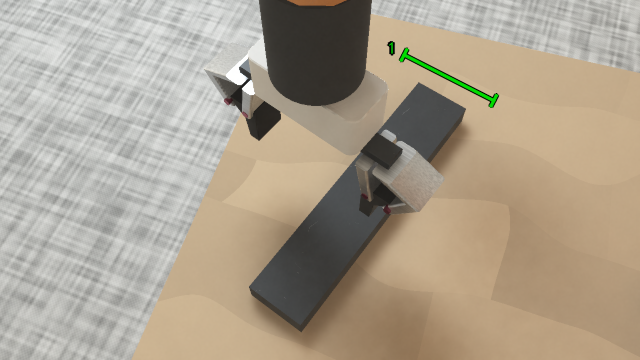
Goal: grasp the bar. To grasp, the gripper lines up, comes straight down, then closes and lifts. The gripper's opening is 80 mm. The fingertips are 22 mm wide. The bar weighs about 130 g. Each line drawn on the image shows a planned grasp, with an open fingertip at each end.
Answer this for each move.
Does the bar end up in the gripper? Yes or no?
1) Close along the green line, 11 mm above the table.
No
